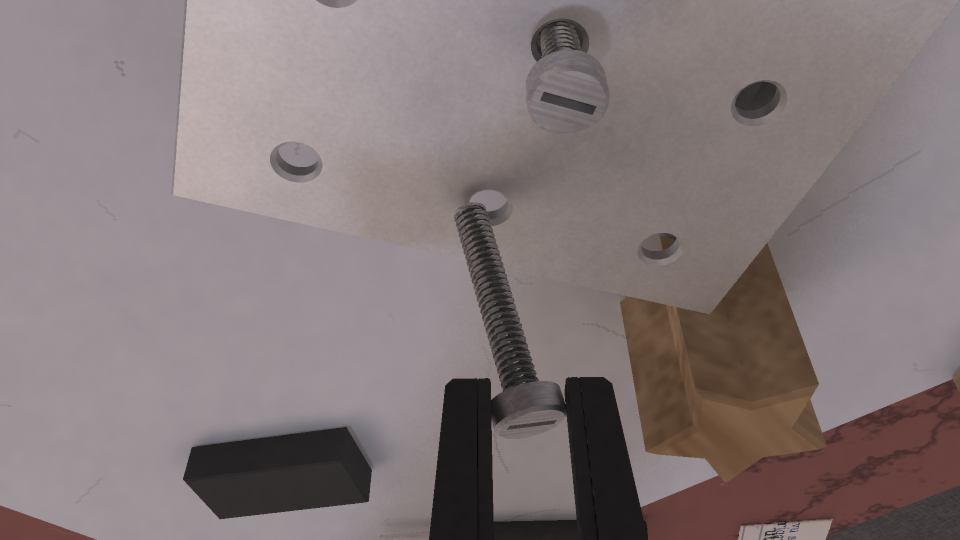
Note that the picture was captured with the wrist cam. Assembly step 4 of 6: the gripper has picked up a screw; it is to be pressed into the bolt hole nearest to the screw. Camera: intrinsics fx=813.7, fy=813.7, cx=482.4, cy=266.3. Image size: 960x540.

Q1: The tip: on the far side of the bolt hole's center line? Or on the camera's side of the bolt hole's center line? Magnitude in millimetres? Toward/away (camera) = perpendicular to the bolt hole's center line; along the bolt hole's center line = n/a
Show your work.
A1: Tip at (469, 211), bolt hole at (488, 208)
Gap along the axis ≈ 2.5 mm
Pushed straight in, it lands at (469, 202)
Its miss has a component of 6.2 px towards the camera
Scale that way ≈ 4.24 px/mm
Offset = 6.2 / 4.24 = 1.5 mm
Answer: camera's side, 1.5 mm
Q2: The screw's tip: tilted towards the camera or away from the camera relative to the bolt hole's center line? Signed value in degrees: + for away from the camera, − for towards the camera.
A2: -13
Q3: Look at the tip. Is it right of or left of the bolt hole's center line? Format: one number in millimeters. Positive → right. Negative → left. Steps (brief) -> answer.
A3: Tip at (469, 211), bolt hole at (488, 208)
Gap along the axis ≈ 2.5 mm
Pushed straight in, it lands at (469, 202)
Its miss has a component of 18.5 px left
Scale that way ≈ 5.62 px/mm
Offset = 18.5 / 5.62 = 3.3 mm
Answer: -3.3
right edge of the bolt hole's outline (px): (508, 208)
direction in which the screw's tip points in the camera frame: [-0.24, -0.83, 0.51]
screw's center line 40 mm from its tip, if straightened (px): (469, 401)
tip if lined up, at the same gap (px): (488, 218)
